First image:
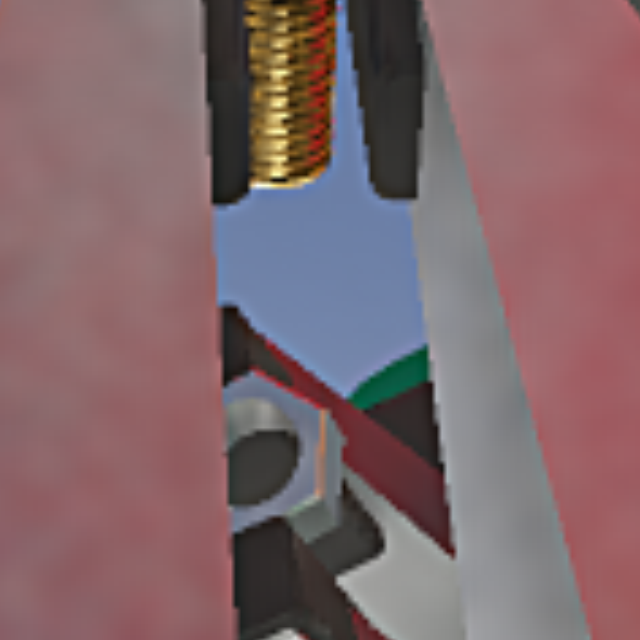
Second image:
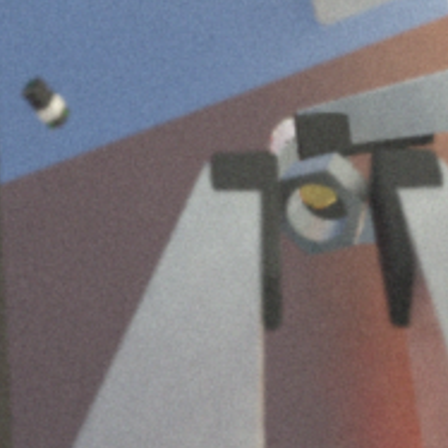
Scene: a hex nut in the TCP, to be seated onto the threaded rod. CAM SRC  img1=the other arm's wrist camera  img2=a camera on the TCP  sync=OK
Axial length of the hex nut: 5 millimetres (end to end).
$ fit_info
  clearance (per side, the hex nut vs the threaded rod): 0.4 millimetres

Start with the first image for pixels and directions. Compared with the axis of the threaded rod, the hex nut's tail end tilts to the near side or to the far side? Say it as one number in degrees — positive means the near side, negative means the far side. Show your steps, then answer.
Leading end at (245, 452)
10 mm back along its center line: (284, 507)
If it were straight, that would be at (244, 560)
The difference has a component of 43.4 px to the far side
At about 12.65 px/mm, that's 43.4 / 12.65 = 3.4 mm
Its tail end leans asin(3.4 / 10) = 20° that way, so its leading end points to the near side
Answer: -20

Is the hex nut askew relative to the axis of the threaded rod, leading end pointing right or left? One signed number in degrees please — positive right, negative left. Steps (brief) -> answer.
Leading end at (245, 452)
10 mm back along its center line: (284, 507)
If it were straight, that would be at (244, 560)
The difference has a component of 38.8 px right
At about 15.69 px/mm, that's 38.8 / 15.69 = 2.5 mm
Its tail end leans asin(2.5 / 10) = 14° that way, so its leading end points left
Answer: -14

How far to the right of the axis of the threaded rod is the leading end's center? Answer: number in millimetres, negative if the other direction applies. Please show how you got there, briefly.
Leading end at (245, 452), threaded rod at (278, 155)
Gap along the axis ≈ 23.5 mm
Pushed straight on, it lands at (247, 157)
Its miss has a component of 30.4 px left
Scale that way ≈ 18.45 px/mm
Offset = 30.4 / 18.45 = 1.6 mm
Answer: -1.6

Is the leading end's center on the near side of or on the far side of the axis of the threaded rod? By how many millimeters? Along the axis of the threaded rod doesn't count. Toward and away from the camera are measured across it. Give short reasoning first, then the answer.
Leading end at (245, 452), threaded rod at (278, 155)
Gap along the axis ≈ 23.5 mm
Pushed straight on, it lands at (247, 157)
Its miss has a component of 1.9 px to the near side
Scale that way ≈ 11.99 px/mm
Offset = 1.9 / 11.99 = 0.2 mm
Answer: 0.2 mm to the near side
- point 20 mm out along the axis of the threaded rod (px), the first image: (273, 411)
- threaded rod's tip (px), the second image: (318, 186)
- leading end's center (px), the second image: (327, 194)
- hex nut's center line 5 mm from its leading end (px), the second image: (317, 213)
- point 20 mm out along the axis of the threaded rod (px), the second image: (327, 204)
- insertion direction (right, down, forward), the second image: [-0.04, -0.13, 0.99]
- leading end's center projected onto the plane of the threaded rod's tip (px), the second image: (317, 175)
